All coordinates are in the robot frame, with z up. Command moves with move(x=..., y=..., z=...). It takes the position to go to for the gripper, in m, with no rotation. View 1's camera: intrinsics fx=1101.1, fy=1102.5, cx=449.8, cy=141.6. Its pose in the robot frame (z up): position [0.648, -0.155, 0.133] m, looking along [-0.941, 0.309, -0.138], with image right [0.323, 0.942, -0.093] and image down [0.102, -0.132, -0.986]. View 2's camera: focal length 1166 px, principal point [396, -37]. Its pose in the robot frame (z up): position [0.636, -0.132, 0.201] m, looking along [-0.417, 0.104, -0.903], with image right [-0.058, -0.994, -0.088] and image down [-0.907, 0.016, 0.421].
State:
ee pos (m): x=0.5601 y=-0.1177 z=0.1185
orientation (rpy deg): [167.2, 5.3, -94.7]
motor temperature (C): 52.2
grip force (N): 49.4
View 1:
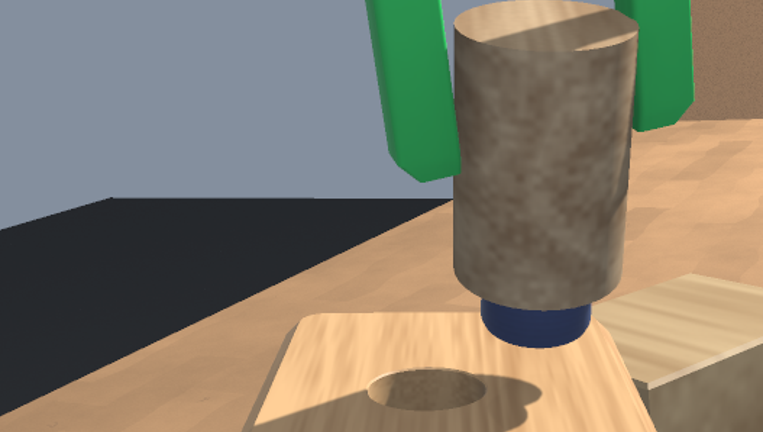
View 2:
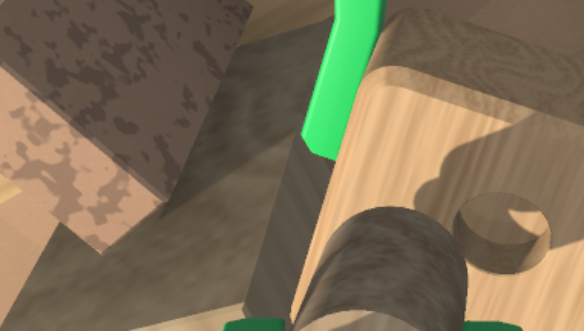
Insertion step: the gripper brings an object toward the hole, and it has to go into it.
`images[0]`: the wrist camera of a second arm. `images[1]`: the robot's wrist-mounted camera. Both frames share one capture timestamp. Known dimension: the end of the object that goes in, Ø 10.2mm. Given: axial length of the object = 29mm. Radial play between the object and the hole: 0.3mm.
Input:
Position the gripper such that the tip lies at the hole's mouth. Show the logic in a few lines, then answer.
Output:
Now at x=0.5601 y=-0.1177 z=0.1185
Move by x=-0.0009 y=-0.0109 z=-0.0047
x: 0.5601 - 0.0009 = 0.5592
y: -0.1177 - 0.0109 = -0.1286
z: 0.1185 - 0.0047 = 0.1138
Answer: move(x=0.5592, y=-0.1286, z=0.1138)

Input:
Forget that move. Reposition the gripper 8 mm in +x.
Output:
move(x=0.5681, y=-0.1177, z=0.1185)
